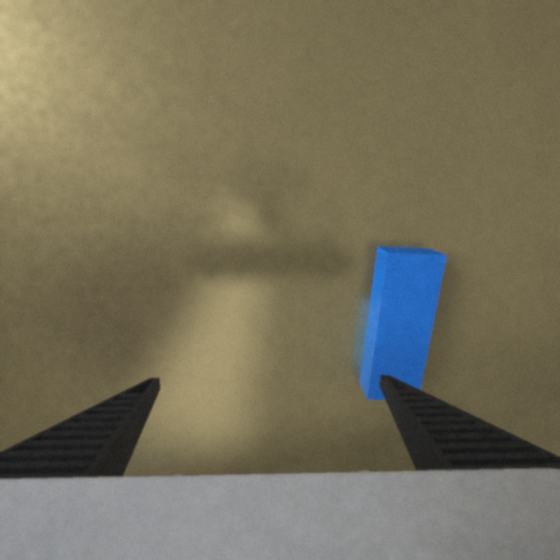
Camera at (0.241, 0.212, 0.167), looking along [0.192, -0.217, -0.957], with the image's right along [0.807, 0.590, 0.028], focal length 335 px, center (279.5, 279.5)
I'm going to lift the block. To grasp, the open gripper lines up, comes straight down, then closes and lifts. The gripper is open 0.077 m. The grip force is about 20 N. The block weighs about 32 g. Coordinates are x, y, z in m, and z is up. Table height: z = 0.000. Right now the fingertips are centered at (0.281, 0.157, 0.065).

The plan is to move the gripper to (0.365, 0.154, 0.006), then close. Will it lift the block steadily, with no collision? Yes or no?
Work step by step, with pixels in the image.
Open fingertips: (319, 400) and (453, 398)
Their height above the table: 0.006 m
Way in: clear.
Between the pads: nothing. They close 0.004 m to the side of it.
Answer: No

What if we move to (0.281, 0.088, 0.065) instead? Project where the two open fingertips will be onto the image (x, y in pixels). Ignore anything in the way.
(70, 507) and (266, 503)

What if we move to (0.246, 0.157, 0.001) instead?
(140, 275) and (290, 275)

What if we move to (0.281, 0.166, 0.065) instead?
(173, 363) and (397, 361)

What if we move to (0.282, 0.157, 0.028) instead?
(188, 336) and (356, 335)

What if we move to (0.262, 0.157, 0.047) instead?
(131, 331) and (329, 330)

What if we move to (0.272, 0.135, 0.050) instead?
(124, 389) and (316, 387)

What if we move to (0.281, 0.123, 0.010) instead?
(160, 367) and (305, 366)
